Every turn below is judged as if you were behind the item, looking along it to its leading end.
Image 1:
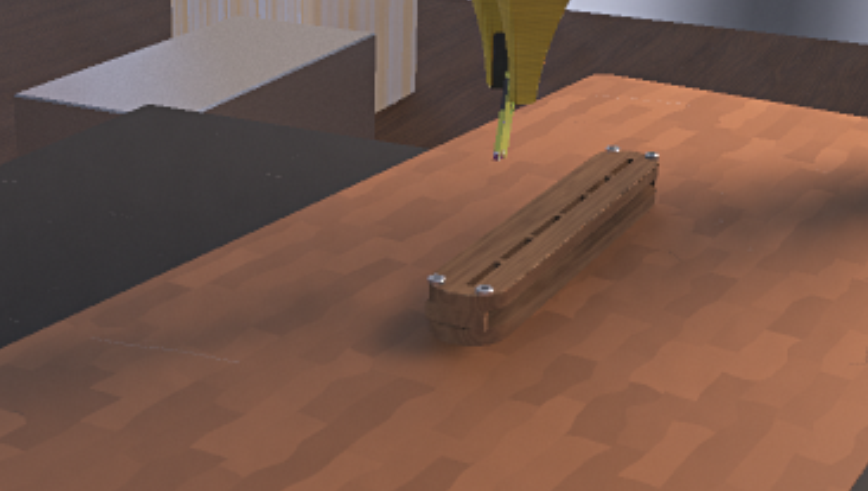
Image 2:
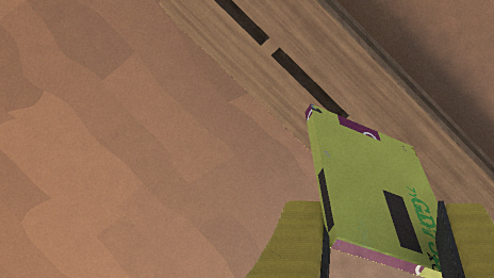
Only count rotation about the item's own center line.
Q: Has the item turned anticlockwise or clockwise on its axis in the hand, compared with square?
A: Clockwise
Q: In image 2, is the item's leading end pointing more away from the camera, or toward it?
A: Away
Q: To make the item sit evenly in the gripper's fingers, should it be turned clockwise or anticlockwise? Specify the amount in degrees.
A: Anticlockwise, 31 deg
